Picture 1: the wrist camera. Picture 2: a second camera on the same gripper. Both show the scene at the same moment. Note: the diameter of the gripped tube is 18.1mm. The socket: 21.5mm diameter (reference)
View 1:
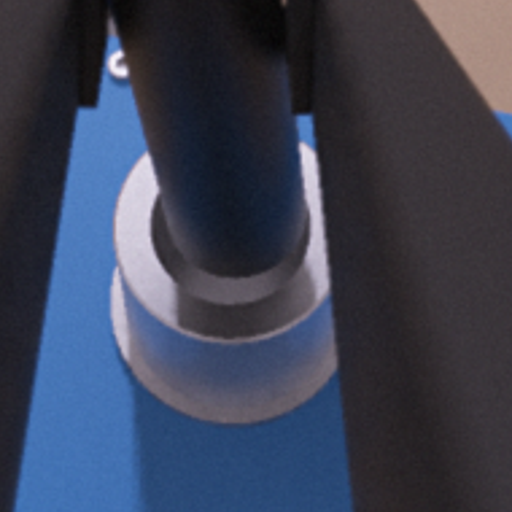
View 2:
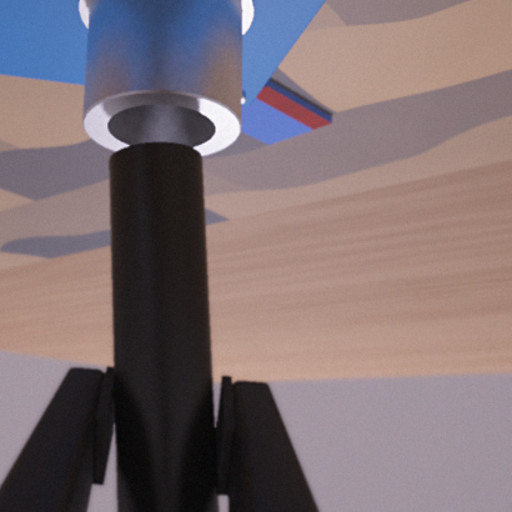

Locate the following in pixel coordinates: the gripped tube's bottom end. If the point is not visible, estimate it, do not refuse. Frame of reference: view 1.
[236, 209]
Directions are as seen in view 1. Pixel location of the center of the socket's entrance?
[230, 223]
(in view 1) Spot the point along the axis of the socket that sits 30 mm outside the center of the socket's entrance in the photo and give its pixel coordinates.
[226, 117]
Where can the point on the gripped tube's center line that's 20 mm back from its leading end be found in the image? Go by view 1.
[222, 136]
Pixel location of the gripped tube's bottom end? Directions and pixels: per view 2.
[155, 160]
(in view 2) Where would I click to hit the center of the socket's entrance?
[161, 129]
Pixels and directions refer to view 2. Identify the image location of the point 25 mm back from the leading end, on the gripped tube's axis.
[160, 286]
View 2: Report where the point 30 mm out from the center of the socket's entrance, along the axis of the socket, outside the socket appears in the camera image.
[156, 277]
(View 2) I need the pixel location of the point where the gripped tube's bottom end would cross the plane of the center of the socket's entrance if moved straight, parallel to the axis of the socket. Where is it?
[157, 126]
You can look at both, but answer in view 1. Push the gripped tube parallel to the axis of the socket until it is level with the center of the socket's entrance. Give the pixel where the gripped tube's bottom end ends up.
[237, 232]
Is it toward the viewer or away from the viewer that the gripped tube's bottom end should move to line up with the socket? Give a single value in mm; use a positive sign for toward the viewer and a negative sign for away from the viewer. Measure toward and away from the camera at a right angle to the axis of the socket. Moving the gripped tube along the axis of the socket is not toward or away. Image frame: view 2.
-1.2
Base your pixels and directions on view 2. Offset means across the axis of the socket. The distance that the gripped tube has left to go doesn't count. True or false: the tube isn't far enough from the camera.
True
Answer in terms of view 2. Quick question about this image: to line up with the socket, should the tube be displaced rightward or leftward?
It should be displaced rightward.
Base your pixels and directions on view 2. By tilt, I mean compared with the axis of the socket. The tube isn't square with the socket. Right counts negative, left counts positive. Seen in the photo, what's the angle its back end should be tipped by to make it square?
4°
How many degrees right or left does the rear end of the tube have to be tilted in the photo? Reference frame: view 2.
4° left.
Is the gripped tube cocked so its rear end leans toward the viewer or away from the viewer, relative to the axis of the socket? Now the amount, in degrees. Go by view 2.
0 degrees
